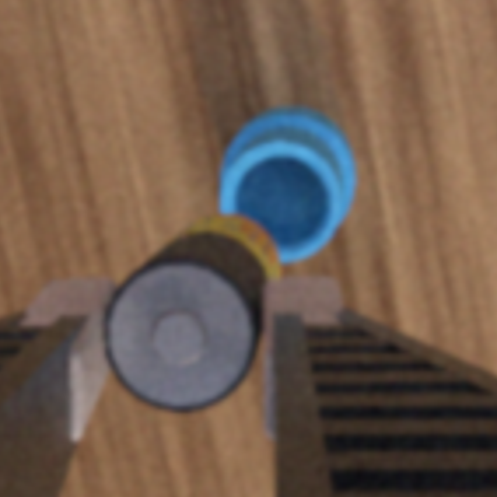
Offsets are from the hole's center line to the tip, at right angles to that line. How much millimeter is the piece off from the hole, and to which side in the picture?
5 mm to the left
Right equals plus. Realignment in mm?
5 mm
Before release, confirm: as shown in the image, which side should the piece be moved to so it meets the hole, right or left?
Right
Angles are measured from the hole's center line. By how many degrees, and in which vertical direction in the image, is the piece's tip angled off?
6° down
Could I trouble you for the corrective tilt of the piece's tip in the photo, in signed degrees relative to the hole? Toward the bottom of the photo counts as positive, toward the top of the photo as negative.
-6°
